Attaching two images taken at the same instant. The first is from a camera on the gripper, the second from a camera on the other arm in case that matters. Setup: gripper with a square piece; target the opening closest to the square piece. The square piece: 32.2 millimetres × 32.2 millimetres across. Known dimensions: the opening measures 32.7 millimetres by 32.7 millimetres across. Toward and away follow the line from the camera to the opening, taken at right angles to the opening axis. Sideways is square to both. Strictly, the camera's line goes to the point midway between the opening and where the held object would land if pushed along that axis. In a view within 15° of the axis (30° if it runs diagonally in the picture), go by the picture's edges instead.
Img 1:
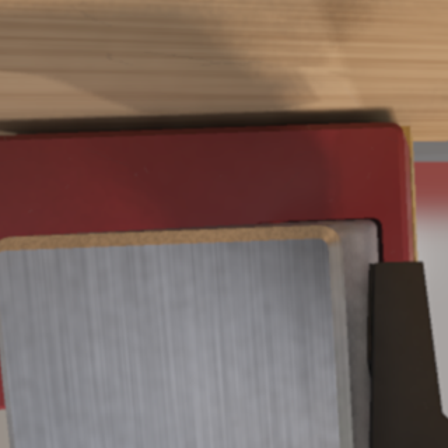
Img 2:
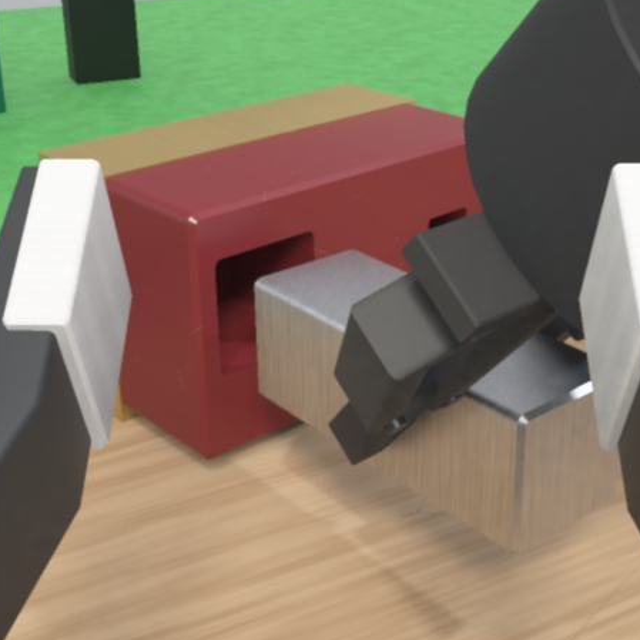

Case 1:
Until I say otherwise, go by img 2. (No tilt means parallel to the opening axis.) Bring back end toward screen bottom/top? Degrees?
Toward screen top, 2°
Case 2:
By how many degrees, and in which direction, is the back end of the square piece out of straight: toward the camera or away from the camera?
2°, toward the camera
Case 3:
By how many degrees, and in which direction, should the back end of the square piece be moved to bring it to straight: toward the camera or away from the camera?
2°, away from the camera
